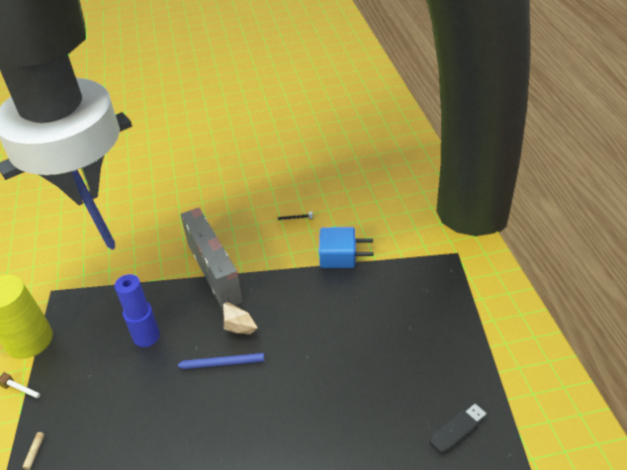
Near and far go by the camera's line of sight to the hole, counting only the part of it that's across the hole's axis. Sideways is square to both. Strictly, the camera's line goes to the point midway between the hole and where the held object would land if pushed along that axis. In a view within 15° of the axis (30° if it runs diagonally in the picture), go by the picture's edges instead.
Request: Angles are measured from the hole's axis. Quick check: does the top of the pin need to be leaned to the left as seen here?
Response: No.

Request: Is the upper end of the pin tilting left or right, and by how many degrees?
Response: Left, 6 degrees

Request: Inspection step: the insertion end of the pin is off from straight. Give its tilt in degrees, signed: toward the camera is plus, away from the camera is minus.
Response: 9°
